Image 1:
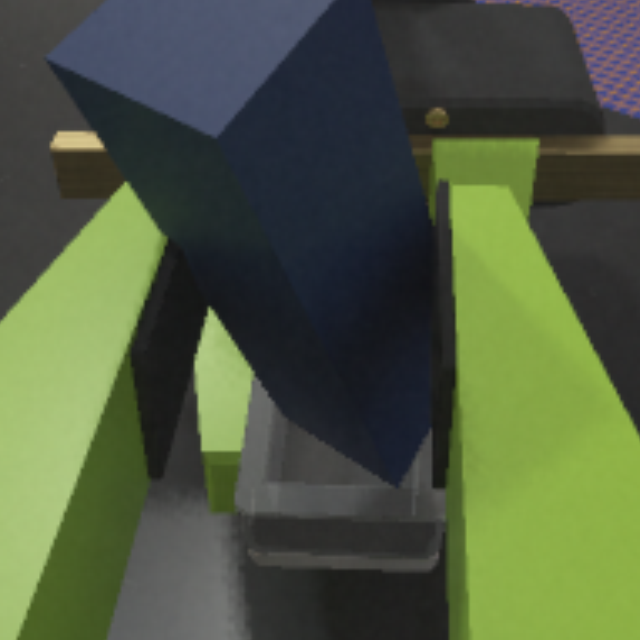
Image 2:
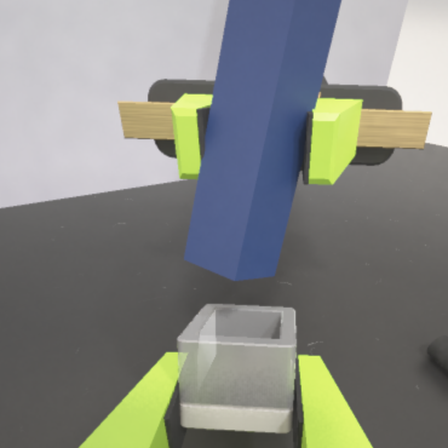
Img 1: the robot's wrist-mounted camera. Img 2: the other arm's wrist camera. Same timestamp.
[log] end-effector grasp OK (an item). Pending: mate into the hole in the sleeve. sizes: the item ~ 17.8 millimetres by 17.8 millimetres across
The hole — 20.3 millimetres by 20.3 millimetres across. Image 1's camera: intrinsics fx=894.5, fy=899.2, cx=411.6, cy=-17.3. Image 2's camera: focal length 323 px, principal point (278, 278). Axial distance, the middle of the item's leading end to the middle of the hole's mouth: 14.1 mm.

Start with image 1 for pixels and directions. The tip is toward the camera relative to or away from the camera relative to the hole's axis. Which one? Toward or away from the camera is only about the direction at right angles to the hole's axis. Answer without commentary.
toward
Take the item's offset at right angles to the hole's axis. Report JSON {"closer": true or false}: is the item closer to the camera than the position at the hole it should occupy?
{"closer": true}
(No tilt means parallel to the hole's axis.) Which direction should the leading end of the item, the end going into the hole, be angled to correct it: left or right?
left
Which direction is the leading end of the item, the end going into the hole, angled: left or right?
right
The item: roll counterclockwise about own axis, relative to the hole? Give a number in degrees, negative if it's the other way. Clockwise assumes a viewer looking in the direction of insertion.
-30
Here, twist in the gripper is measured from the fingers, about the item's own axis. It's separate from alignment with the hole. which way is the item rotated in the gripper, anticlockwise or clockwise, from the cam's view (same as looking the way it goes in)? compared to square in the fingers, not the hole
clockwise
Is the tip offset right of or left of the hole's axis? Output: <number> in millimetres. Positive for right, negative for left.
4
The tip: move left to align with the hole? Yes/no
yes
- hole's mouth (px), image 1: (347, 406)
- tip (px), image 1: (376, 387)
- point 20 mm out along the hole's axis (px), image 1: (345, 342)
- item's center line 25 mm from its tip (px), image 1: (334, 293)
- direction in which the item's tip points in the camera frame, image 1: [0.16, 0.72, 0.68]
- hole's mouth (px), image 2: (244, 321)
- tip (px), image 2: (230, 268)
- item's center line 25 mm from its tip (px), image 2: (250, 175)
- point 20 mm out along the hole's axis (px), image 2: (245, 248)
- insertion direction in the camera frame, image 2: [-0.04, 0.97, 0.23]
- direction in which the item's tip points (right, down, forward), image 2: [-0.23, 0.95, 0.22]
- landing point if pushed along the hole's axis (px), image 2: (230, 316)
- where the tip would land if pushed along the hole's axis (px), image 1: (376, 429)
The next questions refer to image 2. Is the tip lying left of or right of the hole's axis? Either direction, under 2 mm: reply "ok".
left
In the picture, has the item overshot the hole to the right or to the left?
It has overshot to the left.
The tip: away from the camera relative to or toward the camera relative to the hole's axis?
away
